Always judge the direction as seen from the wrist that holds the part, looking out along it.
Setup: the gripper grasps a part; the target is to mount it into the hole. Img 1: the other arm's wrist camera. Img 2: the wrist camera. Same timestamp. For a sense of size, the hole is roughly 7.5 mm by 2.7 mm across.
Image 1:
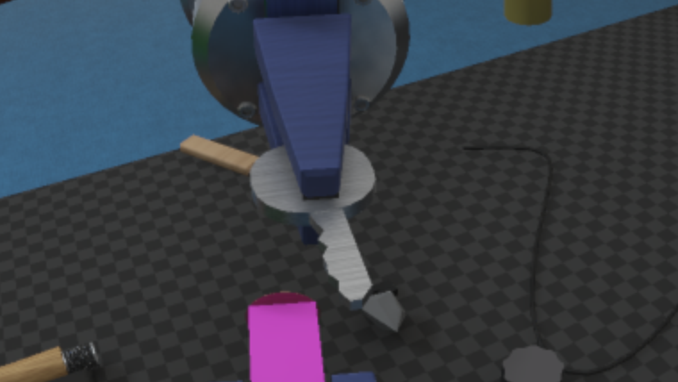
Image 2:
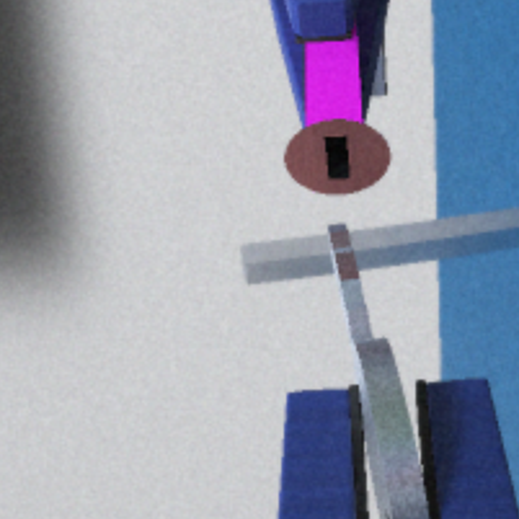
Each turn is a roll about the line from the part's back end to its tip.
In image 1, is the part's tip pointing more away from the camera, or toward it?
toward

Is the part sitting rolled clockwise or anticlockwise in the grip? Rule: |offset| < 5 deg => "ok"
ok

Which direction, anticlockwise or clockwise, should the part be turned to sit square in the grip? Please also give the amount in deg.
0 deg
